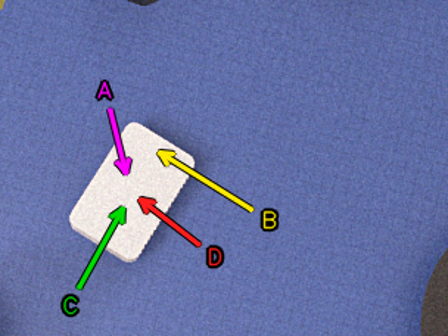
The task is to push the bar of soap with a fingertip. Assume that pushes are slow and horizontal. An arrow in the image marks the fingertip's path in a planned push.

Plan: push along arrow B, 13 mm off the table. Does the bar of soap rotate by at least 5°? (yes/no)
yes

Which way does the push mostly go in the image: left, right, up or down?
left
